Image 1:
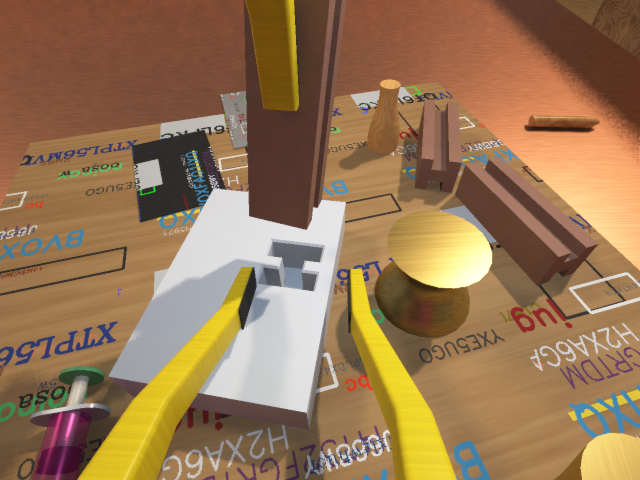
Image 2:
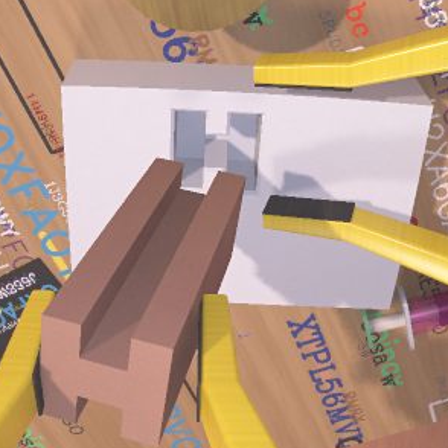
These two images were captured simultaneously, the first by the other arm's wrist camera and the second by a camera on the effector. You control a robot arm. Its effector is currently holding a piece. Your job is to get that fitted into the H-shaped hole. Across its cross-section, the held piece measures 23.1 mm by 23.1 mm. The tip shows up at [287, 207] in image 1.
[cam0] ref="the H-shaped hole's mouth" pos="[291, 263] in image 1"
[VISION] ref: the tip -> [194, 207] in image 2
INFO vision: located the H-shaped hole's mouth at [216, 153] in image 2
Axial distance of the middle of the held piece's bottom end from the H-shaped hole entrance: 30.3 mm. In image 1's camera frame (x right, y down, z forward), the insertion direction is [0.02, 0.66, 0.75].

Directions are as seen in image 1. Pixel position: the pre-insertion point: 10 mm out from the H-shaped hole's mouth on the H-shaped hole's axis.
[289, 249]

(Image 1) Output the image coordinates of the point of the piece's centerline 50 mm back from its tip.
[294, 76]

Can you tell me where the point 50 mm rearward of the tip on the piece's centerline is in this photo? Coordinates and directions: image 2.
[138, 313]

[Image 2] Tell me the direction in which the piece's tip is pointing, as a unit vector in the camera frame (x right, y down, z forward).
[0.25, -0.45, 0.86]

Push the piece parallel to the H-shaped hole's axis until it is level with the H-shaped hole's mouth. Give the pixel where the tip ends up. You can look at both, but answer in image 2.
[198, 153]

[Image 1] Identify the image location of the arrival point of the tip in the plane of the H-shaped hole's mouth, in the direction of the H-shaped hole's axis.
[292, 254]

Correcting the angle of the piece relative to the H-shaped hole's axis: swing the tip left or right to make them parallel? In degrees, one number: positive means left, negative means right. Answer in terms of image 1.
-8

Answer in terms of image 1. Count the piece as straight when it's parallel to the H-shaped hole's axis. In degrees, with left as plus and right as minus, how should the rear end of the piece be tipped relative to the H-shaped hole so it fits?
+8°

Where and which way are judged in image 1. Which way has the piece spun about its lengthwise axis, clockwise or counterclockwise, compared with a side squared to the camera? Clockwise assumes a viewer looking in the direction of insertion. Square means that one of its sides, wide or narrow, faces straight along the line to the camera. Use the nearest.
clockwise

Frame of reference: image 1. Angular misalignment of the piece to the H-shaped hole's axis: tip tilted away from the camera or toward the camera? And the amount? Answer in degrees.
toward, 9 degrees

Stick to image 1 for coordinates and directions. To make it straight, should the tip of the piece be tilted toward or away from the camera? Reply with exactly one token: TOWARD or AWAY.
AWAY

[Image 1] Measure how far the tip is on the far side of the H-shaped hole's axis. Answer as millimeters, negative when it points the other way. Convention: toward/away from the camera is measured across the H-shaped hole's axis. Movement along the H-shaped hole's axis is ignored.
+5.2

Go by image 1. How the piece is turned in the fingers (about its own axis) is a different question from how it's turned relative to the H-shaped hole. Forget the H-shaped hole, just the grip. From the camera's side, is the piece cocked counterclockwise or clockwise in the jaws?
clockwise

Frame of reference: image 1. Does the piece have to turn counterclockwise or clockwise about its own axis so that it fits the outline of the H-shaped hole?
counterclockwise

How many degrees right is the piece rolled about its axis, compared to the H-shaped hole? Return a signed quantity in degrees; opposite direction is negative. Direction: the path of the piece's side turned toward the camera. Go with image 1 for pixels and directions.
-5

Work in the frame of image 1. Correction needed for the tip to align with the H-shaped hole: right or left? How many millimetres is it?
left, 1.1 mm

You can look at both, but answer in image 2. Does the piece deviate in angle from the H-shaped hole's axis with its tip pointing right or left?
right

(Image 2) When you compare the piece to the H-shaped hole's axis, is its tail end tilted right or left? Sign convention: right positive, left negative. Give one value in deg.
-11
